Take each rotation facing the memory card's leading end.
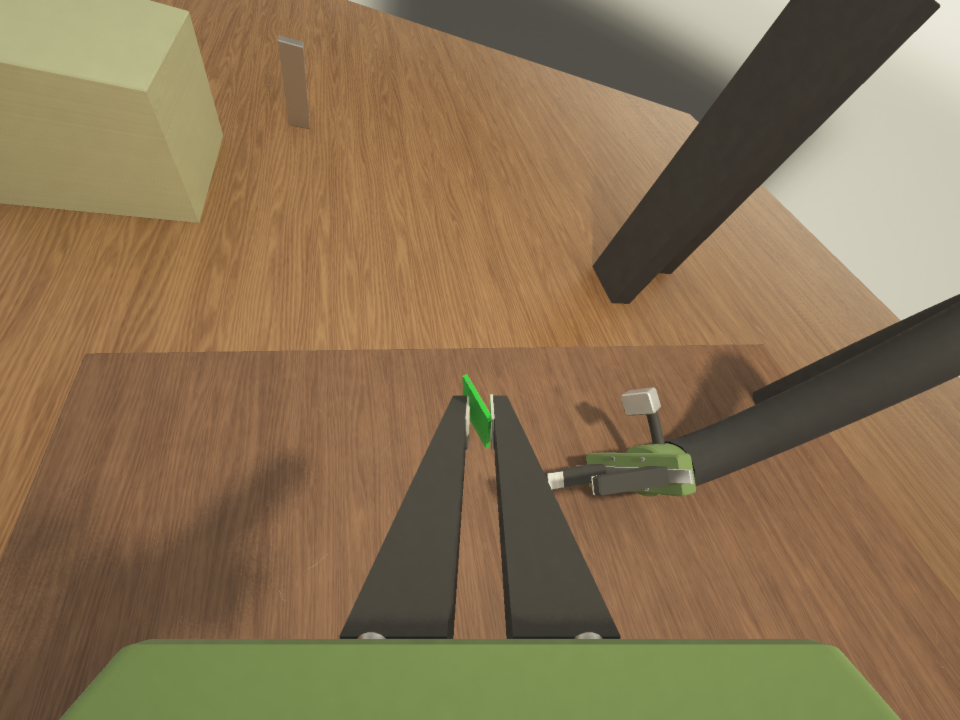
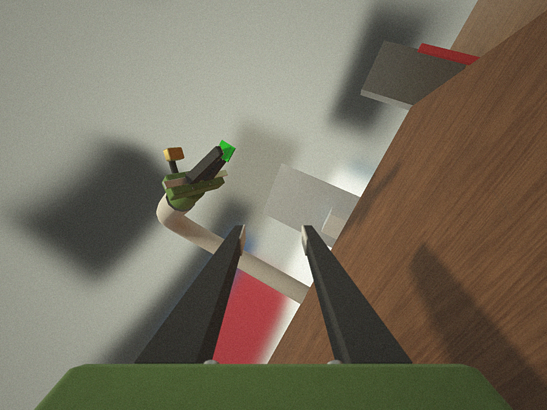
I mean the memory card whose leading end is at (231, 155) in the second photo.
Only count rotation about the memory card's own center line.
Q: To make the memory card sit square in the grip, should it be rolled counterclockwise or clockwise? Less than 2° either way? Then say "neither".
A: Counterclockwise
